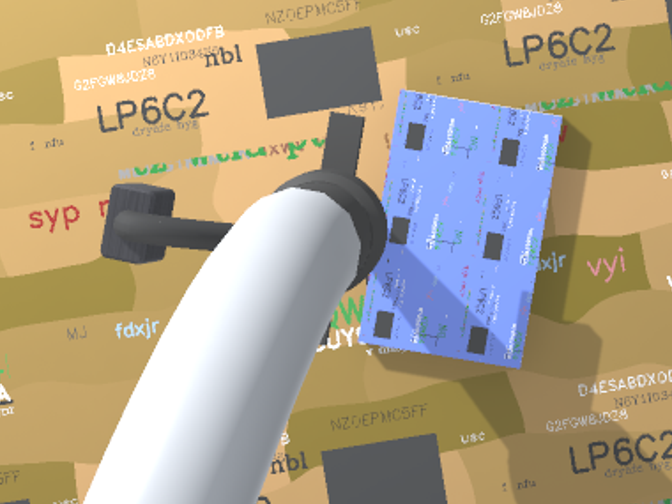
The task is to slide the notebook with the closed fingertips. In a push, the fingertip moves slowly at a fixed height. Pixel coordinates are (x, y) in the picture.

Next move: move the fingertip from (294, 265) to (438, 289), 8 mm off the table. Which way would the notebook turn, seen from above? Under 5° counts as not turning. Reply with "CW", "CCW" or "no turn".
CCW

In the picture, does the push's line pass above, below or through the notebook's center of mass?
Below it
